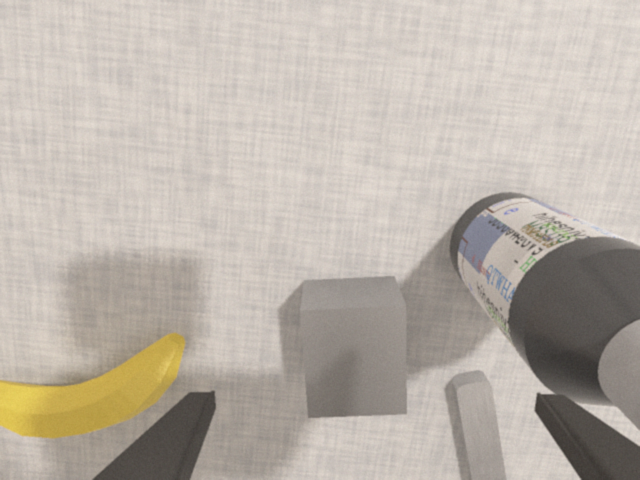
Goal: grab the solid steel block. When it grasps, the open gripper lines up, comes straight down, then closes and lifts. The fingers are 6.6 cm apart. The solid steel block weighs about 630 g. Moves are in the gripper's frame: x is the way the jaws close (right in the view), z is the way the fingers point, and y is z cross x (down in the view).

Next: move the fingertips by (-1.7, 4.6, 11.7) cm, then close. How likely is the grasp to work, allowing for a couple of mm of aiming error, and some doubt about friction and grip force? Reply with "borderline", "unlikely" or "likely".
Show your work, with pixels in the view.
Open fingertips: (241, 334) and (381, 335)
Their height above the table: 1.4 cm
Way in: a finger hits the solid steel block at (387, 354).
Answer: unlikely
